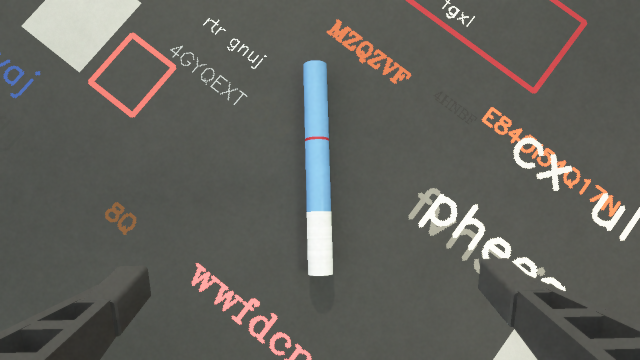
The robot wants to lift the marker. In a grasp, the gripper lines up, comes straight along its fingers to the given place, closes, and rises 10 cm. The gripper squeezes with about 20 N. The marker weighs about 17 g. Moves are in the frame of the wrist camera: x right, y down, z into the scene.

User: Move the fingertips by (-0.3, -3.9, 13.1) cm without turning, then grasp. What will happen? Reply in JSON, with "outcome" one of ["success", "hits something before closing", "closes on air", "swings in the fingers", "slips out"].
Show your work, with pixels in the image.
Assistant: Open fingertips: (234, 169) and (391, 167)
Their height above the table: 0.7 cm
Way in: clear.
The fingers overlap it by 1.1 cm from their tips.
Width at the pads: 1.5 cm
Once gripped, the pads press on it head-on.
Weight: about 17 g
Center of mass: (317, 167)
The pads can hold that.
Answer: {"outcome": "success"}

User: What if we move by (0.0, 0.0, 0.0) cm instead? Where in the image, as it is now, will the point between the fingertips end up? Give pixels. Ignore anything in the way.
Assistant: (315, 277)

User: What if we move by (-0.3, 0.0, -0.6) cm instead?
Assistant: (305, 282)
